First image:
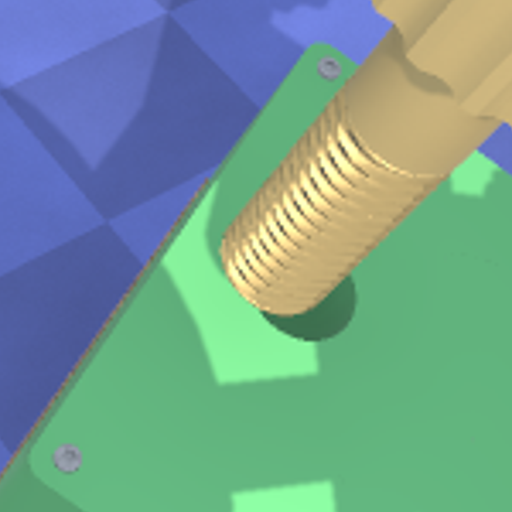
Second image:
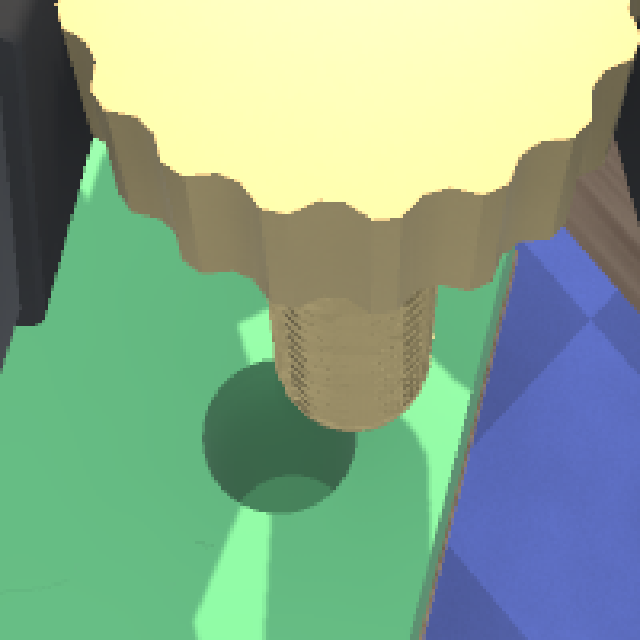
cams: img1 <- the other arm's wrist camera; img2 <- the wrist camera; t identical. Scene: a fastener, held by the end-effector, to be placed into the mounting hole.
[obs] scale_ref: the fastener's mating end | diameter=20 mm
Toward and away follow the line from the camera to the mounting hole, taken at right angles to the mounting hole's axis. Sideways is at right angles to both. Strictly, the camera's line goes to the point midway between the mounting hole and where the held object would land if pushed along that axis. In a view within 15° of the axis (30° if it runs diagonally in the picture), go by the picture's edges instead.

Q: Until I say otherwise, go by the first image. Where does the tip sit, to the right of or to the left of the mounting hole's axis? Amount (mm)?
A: Left, 6.2 mm
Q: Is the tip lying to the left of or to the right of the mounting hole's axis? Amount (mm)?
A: Left, 6.2 mm
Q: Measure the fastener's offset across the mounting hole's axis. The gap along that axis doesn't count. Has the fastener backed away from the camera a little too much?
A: No
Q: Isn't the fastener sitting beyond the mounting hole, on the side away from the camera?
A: No
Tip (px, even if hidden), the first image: (274, 263)
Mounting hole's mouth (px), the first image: (302, 286)
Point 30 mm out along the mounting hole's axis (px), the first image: (380, 207)
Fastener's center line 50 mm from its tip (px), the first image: (419, 105)
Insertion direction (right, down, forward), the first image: [-0.32, 0.39, 0.87]
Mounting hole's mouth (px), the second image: (279, 434)
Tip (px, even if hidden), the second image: (352, 358)
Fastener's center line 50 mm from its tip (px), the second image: (351, 194)
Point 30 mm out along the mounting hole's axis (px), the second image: (270, 357)
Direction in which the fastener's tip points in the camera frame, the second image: [0.03, 0.56, 0.83]
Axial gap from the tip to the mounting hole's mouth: 12.8 mm
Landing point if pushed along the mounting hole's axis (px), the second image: (352, 390)
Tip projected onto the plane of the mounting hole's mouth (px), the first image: (245, 295)
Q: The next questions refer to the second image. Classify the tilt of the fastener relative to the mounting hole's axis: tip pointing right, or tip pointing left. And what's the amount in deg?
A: 0.0°
